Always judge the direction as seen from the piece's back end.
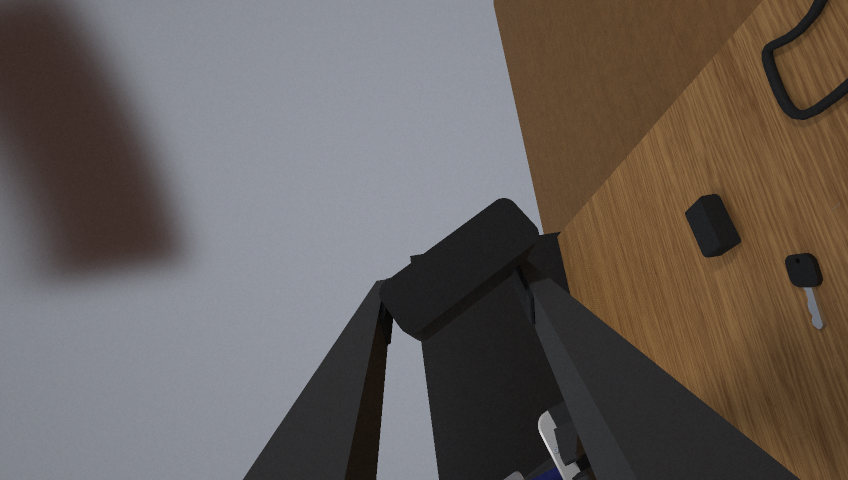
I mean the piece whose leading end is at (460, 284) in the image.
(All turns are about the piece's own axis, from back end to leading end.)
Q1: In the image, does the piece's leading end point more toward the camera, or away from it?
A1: Away
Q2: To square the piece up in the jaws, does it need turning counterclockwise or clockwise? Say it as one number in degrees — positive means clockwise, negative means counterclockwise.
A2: +29
